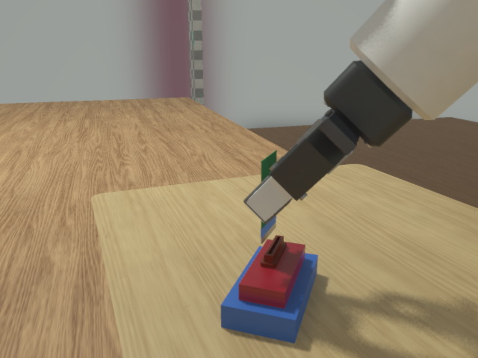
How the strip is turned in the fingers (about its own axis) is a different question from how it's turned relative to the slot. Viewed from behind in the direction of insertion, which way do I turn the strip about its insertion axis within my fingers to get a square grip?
Anticlockwise
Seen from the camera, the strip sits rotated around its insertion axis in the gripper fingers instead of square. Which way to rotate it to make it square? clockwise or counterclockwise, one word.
counterclockwise
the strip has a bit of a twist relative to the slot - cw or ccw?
cw
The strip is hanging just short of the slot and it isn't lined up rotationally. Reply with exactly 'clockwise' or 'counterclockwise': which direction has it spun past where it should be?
clockwise
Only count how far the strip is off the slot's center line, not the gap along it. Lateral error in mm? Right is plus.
-4 mm
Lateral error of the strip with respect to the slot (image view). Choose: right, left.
Left
